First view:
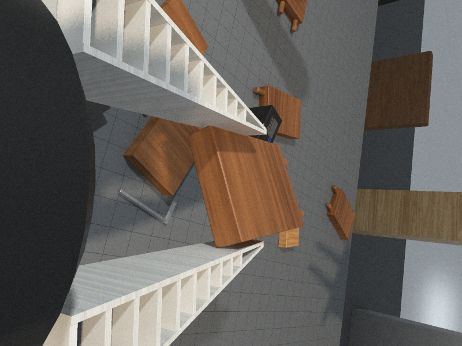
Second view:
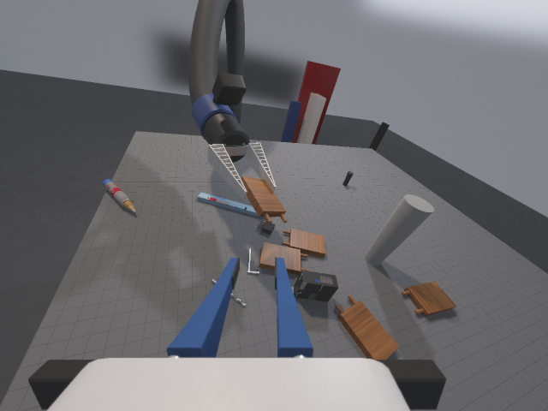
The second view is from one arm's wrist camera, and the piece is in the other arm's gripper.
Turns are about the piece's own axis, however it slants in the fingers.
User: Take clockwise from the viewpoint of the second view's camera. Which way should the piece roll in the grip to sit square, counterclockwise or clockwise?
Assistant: counterclockwise

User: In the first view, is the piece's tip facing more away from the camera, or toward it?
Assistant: away
